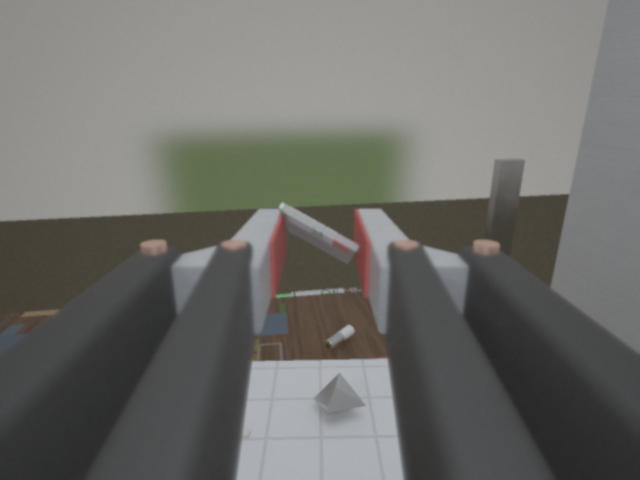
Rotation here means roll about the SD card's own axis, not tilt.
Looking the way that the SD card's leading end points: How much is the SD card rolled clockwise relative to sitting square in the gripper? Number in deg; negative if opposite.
30

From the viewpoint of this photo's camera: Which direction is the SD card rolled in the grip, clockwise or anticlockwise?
clockwise
